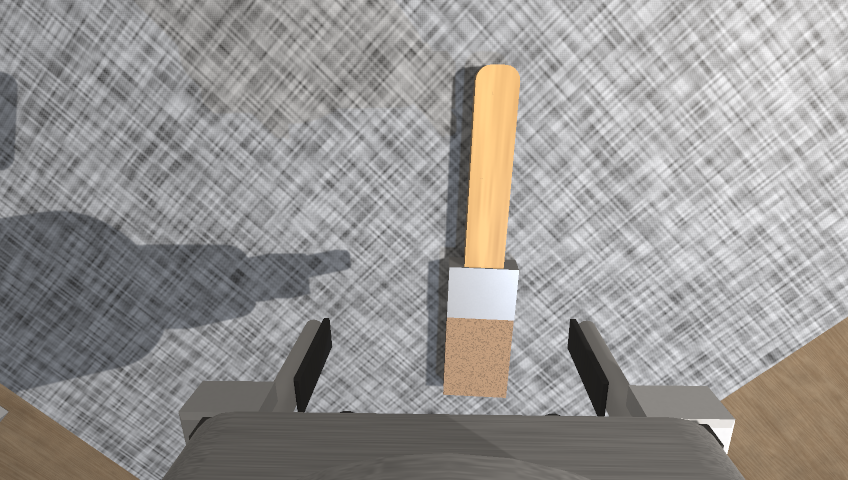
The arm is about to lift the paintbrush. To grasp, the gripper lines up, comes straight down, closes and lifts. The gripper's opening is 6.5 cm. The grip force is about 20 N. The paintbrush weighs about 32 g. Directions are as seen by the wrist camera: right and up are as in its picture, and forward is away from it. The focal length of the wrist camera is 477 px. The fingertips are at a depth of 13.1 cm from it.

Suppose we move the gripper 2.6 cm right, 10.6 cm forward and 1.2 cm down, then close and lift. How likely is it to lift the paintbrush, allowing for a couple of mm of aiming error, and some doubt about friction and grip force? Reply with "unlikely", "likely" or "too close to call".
likely

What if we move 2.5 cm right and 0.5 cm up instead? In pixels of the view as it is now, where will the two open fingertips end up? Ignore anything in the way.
(420, 314) and (659, 315)

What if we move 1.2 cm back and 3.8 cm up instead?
(321, 191) and (583, 188)

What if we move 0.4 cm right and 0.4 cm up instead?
(346, 318) and (583, 319)

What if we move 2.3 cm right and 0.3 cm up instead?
(412, 321) and (651, 322)

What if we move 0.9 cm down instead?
(331, 363) and (568, 365)
